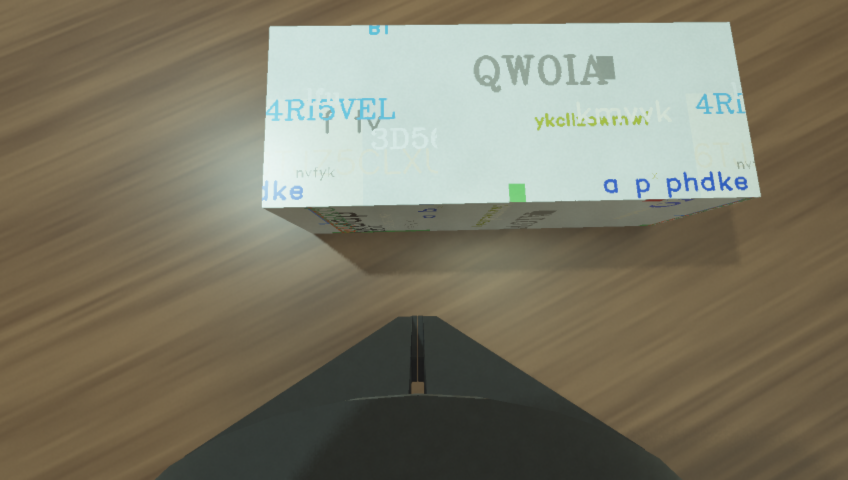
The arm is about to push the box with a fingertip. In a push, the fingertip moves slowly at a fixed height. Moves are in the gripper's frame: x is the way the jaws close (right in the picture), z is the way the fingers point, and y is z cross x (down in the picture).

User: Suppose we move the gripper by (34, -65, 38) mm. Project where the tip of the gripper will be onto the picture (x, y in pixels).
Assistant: (510, 110)

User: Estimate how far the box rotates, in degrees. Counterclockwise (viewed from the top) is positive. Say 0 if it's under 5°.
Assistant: 0

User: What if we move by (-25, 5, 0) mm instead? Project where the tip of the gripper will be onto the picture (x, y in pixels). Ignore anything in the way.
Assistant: (340, 338)

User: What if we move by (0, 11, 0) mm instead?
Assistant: (417, 353)
